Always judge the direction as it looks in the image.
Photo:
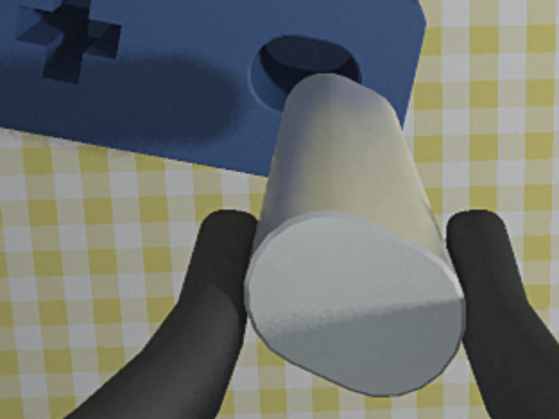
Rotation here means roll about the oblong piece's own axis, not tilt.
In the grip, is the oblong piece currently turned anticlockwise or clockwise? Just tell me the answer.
Clockwise

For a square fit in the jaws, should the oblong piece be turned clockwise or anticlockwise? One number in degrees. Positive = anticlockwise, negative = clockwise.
26
